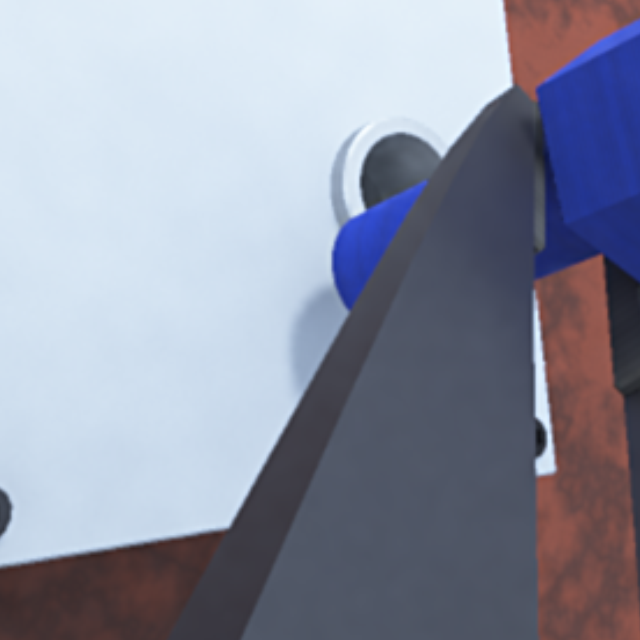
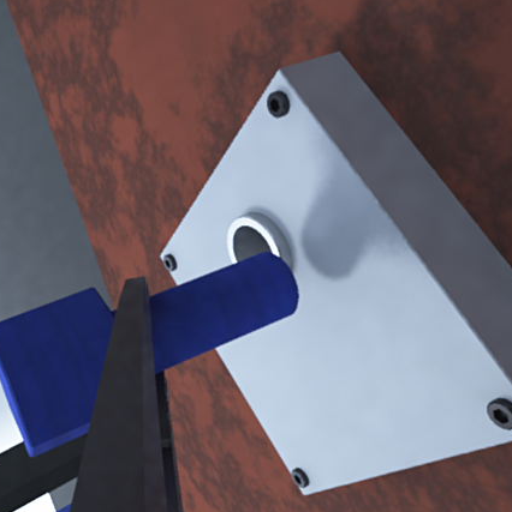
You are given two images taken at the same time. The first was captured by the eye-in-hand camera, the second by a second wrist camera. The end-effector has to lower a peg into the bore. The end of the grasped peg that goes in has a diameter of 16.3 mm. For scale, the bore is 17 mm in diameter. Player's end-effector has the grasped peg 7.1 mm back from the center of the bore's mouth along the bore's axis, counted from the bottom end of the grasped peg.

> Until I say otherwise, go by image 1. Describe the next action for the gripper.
Tilt the peg's back end 6° down in the image and 6° toward the camera, pivoting on its tip. Shift the peg 9.8 mm up in the image and 14.9 mm away from the camera. Then guide it straight in.
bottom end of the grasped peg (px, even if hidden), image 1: [376, 274]
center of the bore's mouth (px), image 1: [408, 189]
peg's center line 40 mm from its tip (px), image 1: [602, 174]
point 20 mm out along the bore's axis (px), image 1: [498, 158]
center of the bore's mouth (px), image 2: [253, 255]
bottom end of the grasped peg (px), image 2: [280, 282]
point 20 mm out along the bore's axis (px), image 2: [192, 282]
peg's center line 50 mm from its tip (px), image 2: [86, 361]
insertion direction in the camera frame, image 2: [0.84, -0.34, 0.43]
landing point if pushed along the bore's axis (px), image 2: [302, 271]
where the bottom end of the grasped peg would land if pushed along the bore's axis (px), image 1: [345, 283]
